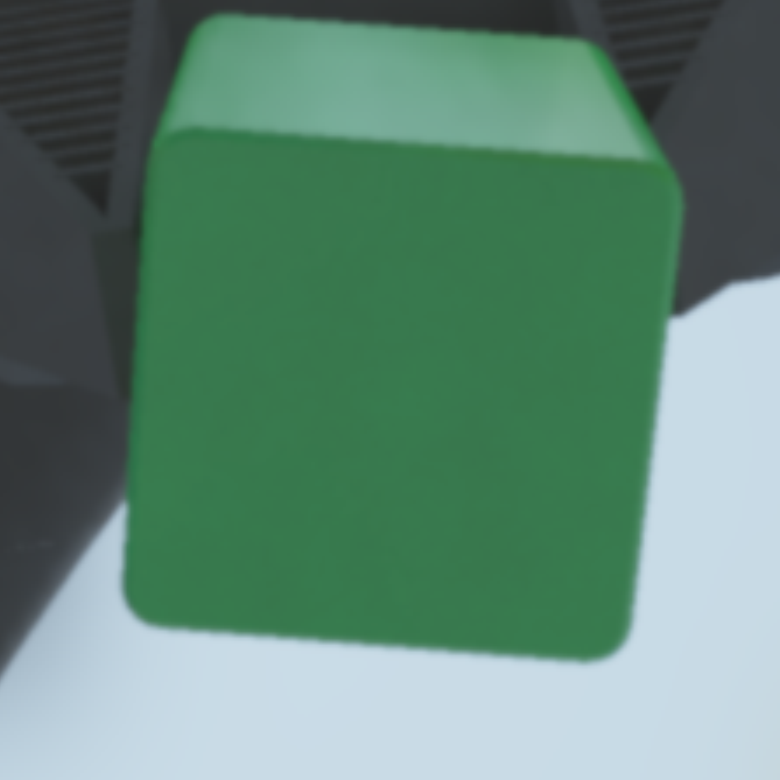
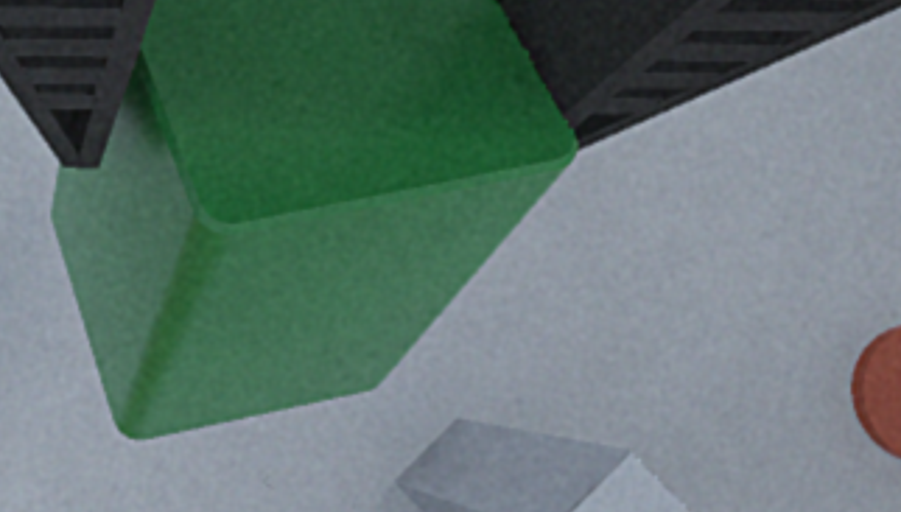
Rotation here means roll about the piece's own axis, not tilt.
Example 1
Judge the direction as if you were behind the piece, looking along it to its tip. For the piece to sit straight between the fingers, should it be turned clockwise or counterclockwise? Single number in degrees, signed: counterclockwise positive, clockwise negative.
-13.1
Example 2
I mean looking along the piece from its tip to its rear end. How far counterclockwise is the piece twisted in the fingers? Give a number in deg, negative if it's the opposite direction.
-13.1
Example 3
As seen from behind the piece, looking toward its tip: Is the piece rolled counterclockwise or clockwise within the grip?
counterclockwise
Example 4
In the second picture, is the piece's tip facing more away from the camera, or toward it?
away
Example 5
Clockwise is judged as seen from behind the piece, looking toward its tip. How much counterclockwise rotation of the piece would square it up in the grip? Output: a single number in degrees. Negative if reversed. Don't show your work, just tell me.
-13.1
